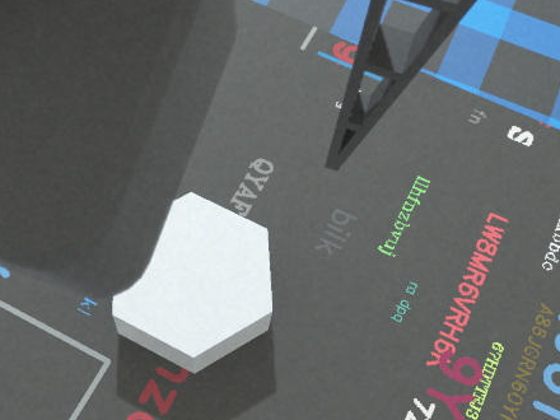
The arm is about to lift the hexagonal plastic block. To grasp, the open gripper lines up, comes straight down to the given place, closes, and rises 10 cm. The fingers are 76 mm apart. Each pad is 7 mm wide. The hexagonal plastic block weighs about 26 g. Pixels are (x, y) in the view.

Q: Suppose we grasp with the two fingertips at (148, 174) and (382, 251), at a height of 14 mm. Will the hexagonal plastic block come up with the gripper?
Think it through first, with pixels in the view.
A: Way in: clear.
The fingers overlap it by 2 mm from their tips.
They only catch its edge, so the first finger pushes it aside.
Answer: No.
